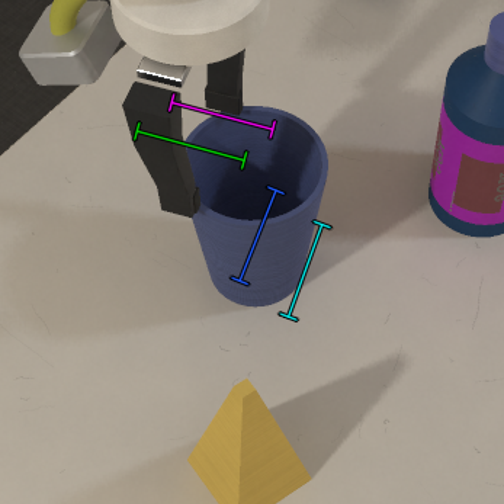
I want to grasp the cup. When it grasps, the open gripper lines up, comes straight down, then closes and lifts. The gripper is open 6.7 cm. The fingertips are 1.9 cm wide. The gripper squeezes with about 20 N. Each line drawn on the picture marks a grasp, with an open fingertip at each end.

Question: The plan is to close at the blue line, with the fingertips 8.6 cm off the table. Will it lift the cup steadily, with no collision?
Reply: Yes.
